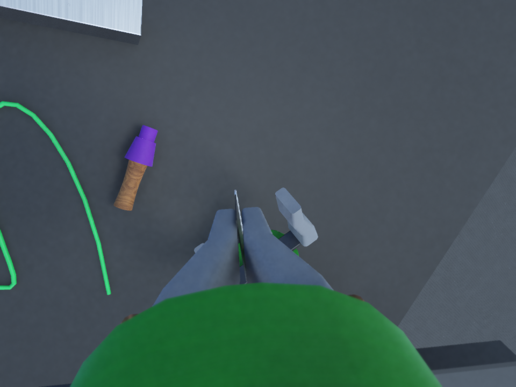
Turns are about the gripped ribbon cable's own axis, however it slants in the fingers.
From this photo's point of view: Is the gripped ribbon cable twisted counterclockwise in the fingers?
Yes

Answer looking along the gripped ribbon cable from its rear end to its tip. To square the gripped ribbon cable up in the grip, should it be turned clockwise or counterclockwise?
Clockwise
